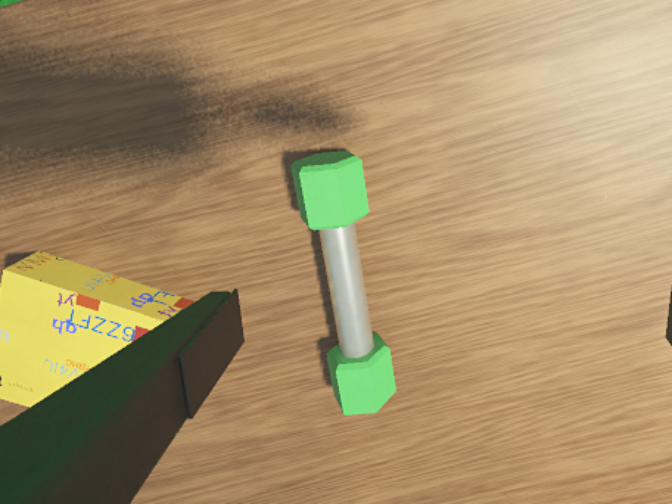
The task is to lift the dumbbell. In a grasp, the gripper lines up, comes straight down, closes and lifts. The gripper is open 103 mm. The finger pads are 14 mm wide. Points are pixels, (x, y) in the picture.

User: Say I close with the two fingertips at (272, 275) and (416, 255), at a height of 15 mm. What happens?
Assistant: It's held firmly, and lifts cleanly.
